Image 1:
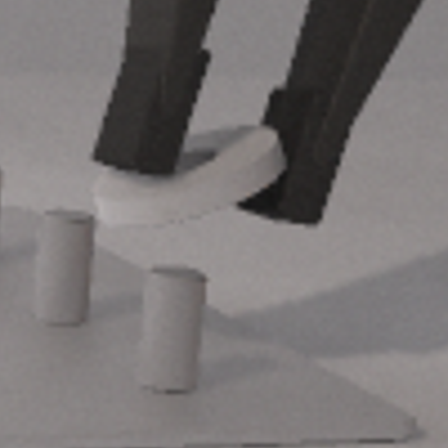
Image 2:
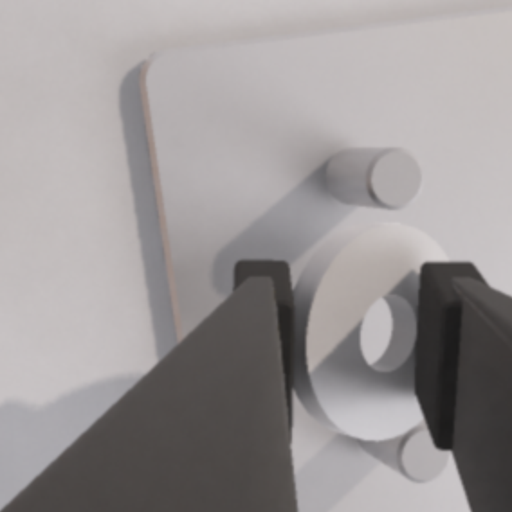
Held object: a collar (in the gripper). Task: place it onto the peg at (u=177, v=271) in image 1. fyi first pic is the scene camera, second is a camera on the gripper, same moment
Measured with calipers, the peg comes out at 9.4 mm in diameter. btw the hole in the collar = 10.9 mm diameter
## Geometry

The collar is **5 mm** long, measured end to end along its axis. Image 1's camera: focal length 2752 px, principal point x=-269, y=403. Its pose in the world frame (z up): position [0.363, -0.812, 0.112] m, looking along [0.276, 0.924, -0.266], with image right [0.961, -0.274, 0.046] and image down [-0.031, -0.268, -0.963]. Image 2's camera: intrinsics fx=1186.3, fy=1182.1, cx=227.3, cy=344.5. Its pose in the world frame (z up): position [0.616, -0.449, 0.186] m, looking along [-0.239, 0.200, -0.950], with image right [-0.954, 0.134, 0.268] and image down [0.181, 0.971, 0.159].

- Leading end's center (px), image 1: x=192, y=190
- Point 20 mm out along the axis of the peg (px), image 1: x=188, y=142
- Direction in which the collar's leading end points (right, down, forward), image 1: [0.33, 0.90, 0.30]
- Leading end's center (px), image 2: x=364, y=329
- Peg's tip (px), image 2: x=396, y=178
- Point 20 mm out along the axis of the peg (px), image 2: x=457, y=182
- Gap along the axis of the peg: 8.6 mm
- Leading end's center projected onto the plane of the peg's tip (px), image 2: x=342, y=320
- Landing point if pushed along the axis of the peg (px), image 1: x=187, y=243
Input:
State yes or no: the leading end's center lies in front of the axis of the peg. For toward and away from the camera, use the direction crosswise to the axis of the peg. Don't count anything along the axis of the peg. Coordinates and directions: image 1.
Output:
No
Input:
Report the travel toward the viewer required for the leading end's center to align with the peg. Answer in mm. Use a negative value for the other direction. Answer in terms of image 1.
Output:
+22.5
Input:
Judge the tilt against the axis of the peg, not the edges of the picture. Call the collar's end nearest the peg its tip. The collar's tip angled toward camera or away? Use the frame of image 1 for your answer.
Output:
away
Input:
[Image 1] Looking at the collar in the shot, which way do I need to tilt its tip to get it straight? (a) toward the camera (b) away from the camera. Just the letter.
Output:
a
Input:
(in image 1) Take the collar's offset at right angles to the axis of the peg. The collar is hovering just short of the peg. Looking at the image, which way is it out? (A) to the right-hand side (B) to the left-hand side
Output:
A
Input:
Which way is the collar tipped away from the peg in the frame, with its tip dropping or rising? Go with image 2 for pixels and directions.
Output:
dropping
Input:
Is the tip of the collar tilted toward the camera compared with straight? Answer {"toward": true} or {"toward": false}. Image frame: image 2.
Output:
{"toward": true}
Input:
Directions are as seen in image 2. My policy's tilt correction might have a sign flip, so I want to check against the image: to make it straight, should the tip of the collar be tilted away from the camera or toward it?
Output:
The tip should be tilted away from the camera.
